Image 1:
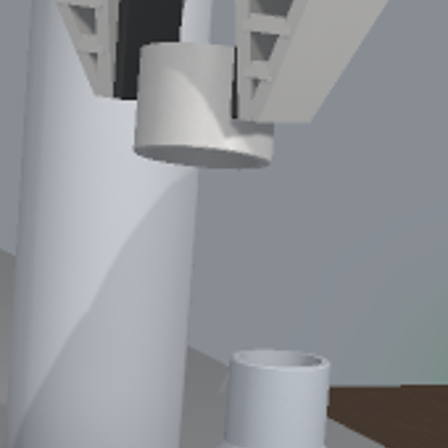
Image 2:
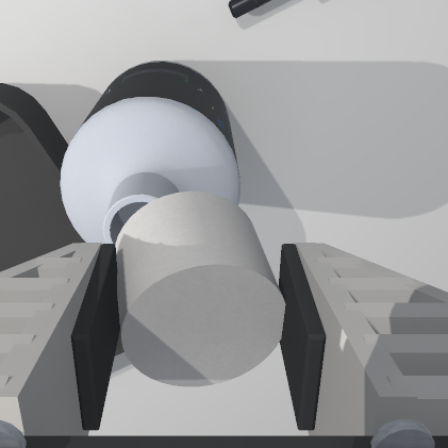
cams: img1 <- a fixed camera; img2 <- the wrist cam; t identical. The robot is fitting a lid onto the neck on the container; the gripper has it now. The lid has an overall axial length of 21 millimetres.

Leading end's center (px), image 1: [202, 158]
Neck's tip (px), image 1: [281, 358]
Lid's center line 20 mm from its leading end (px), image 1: [209, 63]
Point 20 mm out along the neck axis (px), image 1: [288, 266]
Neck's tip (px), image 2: [142, 232]
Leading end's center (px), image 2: [186, 253]
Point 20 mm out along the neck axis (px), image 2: [135, 267]
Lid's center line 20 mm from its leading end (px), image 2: [204, 325]
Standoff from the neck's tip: 0.042 m
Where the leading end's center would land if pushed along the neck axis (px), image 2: [189, 180]
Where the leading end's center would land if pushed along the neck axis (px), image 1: [188, 355]
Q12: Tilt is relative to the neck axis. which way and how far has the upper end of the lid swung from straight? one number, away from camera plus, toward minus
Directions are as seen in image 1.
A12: +14.4°
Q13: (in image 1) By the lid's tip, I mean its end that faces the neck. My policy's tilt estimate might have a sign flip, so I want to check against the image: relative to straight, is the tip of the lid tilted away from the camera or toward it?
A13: The tip is tilted toward the camera.
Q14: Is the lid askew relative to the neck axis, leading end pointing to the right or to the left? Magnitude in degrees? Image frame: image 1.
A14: Right, 0.2 deg
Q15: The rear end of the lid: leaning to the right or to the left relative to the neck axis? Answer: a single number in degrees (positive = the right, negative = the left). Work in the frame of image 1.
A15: -0.2
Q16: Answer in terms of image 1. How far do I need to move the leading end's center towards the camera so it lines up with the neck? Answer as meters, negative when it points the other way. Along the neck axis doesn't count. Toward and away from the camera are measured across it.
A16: -0.003
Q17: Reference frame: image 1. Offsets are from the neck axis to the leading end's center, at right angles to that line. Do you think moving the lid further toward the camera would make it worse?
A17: Yes
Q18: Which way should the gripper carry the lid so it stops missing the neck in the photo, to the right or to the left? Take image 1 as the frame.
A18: It should carry it to the right.
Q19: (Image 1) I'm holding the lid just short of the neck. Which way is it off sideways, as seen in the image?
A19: Left.
